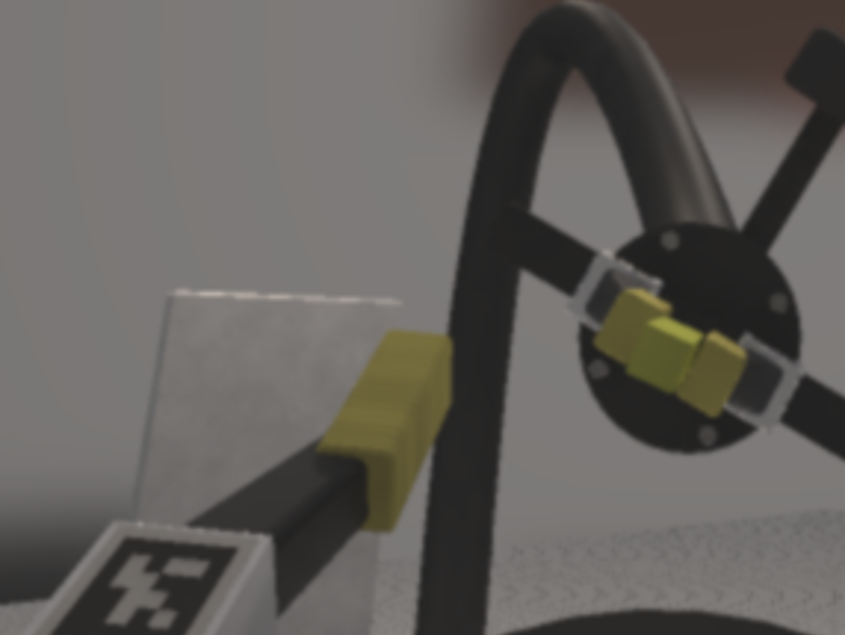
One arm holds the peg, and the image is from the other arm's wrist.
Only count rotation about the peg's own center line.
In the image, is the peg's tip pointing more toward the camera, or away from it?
Toward
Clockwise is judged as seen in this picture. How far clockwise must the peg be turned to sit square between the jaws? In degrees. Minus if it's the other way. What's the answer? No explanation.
6
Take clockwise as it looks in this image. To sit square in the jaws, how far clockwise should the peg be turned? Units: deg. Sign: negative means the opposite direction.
6
